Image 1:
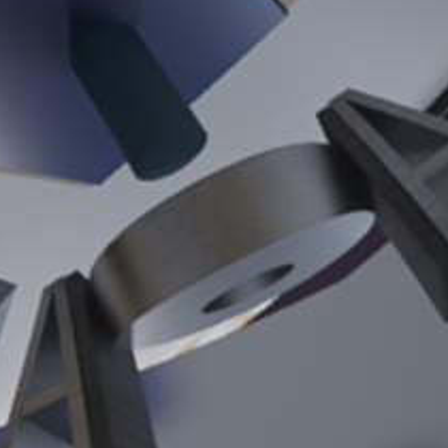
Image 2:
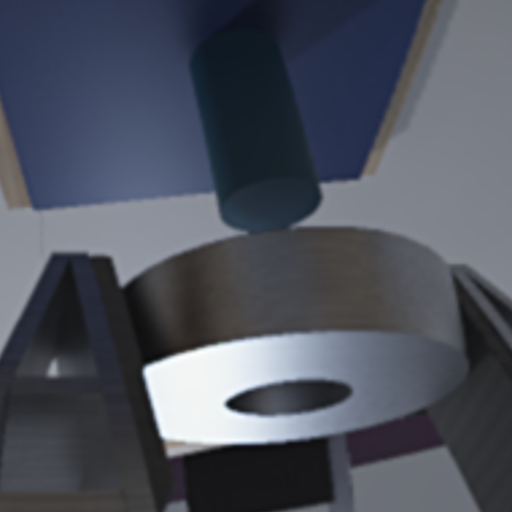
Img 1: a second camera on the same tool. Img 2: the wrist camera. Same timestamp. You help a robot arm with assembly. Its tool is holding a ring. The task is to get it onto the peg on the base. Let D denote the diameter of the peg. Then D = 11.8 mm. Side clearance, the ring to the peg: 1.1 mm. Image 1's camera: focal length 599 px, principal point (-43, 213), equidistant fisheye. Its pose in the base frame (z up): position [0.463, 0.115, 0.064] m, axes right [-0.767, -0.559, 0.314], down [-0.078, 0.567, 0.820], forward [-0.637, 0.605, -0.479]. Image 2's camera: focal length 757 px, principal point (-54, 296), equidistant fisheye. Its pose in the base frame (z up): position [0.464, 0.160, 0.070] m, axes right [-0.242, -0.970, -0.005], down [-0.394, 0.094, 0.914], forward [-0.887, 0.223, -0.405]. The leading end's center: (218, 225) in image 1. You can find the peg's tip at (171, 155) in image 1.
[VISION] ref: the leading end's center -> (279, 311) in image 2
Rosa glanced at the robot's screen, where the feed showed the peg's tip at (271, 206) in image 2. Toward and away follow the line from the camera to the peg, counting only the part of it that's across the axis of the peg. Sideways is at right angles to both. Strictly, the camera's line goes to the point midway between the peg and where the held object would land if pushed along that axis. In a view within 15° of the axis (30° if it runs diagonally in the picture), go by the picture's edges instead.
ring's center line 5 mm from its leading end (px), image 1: (233, 257)
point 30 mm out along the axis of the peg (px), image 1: (279, 353)
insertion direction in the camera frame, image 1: [-0.31, -0.82, 0.48]
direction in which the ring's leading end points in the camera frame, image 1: [-0.27, -0.85, 0.45]
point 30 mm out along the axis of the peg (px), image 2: (316, 484)
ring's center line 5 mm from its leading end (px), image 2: (284, 356)
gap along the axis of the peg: 10.8 mm
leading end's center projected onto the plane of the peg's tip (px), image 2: (262, 222)
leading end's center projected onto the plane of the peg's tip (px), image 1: (181, 161)
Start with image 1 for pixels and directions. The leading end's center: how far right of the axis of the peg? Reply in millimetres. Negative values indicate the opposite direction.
0.7
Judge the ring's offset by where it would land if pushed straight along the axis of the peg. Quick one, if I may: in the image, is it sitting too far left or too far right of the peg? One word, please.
right
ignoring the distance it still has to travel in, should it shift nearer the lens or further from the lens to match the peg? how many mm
nearer the lens, 3.5 mm
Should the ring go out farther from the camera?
No
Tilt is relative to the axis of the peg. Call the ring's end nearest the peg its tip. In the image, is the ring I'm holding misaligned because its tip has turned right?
Yes
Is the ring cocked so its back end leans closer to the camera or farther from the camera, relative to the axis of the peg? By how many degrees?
1 degree farther
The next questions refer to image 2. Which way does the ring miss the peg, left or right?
left
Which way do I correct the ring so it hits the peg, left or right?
right
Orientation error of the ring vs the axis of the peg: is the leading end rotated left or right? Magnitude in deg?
3 degrees right
